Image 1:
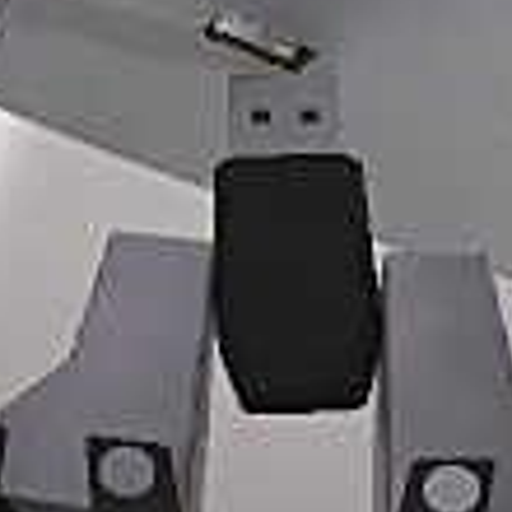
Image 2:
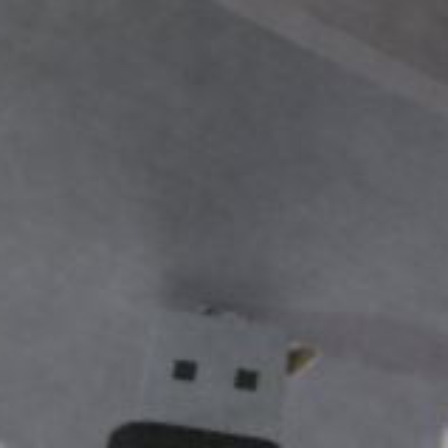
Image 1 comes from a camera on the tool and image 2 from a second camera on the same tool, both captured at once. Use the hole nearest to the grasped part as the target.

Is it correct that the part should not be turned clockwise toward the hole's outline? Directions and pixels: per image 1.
No
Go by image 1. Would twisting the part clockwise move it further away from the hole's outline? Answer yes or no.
No
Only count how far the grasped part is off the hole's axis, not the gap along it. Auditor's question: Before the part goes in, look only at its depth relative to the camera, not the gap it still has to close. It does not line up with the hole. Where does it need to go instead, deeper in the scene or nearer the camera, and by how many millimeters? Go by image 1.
Nearer the camera, 4.6 mm
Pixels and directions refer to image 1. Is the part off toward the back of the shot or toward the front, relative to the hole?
Toward the back
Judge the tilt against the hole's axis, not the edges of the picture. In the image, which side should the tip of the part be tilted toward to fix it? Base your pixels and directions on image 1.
Right
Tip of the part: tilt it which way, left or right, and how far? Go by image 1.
6° to the right
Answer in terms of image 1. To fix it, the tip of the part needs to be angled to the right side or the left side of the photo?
It needs to be angled to the right side.
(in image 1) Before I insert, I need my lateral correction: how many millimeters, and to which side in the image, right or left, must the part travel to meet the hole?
2.9 mm, left
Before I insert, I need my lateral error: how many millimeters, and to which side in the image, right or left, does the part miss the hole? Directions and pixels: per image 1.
2.9 mm, right
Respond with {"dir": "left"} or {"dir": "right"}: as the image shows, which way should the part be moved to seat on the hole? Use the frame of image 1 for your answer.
{"dir": "left"}
